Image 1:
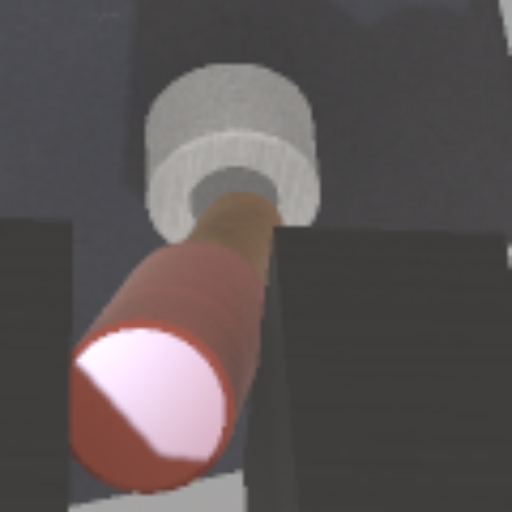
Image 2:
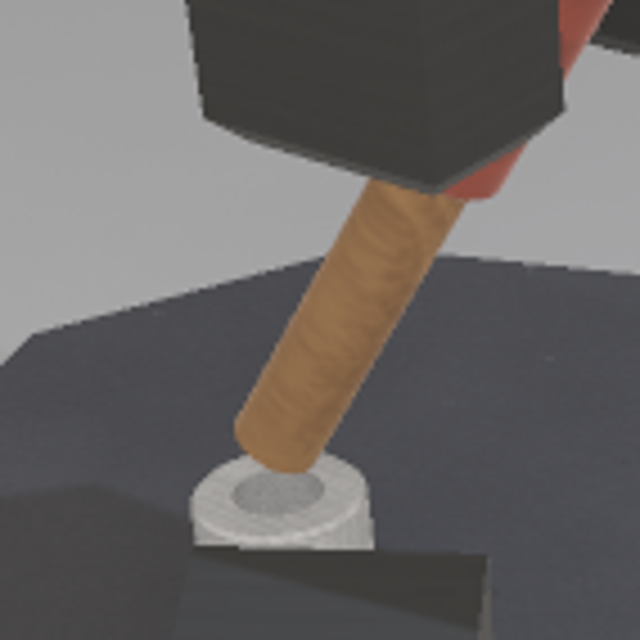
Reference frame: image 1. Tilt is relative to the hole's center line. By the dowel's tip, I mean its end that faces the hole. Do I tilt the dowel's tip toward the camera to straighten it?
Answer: Yes.

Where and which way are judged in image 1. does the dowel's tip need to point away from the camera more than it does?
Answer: no

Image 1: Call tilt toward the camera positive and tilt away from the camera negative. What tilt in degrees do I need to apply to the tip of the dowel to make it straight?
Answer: +31°

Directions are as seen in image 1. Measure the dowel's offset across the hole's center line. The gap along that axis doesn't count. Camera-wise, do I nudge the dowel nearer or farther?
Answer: farther

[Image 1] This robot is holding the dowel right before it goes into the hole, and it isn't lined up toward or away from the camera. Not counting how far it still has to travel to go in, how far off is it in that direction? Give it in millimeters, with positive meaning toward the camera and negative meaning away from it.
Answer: +0.8 mm

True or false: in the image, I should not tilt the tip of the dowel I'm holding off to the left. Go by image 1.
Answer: False

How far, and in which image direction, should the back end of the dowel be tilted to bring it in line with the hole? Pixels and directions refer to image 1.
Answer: 6° to the right

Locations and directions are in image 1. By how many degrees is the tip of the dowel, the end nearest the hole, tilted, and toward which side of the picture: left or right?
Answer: 6° to the right
